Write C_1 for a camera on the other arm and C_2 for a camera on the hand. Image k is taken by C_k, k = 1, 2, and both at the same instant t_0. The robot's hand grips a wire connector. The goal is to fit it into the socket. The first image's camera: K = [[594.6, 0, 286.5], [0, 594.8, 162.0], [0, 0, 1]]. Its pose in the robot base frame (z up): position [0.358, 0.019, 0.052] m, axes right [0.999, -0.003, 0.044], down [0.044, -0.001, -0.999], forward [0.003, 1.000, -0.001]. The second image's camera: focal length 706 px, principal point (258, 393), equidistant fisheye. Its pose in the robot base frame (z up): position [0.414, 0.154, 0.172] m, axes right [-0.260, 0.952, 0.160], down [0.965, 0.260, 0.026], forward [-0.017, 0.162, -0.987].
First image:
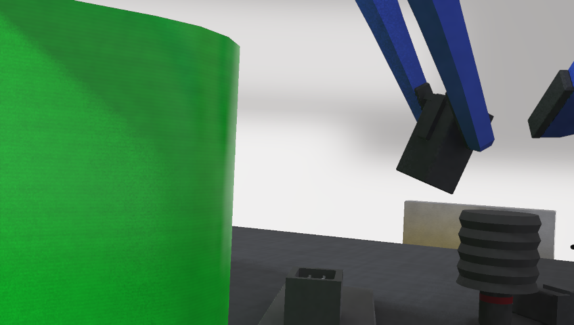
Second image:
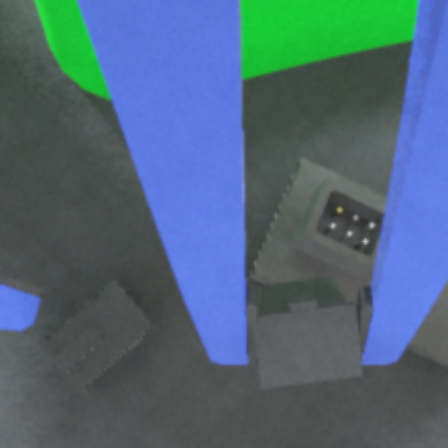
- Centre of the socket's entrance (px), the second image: (351, 222)
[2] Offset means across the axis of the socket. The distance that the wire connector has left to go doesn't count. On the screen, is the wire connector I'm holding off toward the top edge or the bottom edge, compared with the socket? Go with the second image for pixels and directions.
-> bottom
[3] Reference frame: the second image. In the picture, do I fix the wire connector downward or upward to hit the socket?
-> Fix it upward in the picture.
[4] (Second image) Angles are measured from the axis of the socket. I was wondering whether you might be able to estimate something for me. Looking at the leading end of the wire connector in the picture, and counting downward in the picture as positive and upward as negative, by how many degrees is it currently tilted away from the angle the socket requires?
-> -20°
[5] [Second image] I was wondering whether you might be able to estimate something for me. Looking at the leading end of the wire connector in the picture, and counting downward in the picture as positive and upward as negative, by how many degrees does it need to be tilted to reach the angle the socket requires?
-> +20°
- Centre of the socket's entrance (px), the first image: (315, 273)
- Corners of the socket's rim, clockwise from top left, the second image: (332, 188), (387, 215), (371, 257), (314, 231)
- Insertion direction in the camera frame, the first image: [-0.04, 1.00, 0.00]
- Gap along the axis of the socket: 27.9 mm
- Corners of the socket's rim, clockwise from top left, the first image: (299, 267), (336, 270), (334, 279), (293, 276)
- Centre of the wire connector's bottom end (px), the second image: (299, 309)
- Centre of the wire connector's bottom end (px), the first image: (423, 182)
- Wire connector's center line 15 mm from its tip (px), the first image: (446, 131)
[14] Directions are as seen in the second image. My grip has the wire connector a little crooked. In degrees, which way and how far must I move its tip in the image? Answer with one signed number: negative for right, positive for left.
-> 9°
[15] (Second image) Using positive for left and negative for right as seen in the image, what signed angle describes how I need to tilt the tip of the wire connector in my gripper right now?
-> 9°
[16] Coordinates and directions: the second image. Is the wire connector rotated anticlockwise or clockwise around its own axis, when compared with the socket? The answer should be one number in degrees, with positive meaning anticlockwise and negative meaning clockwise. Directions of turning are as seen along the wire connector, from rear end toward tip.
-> 32
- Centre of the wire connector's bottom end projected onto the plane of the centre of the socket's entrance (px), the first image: (418, 286)
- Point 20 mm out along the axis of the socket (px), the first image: (319, 204)
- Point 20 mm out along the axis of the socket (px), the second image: (380, 202)
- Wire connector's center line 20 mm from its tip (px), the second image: (306, 341)
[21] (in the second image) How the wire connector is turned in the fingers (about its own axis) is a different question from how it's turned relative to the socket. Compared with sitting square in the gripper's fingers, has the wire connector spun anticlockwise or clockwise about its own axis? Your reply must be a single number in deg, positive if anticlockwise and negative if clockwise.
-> 8
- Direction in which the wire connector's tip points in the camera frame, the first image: [-0.40, 0.91, 0.06]
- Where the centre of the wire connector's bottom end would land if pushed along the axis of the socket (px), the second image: (272, 321)
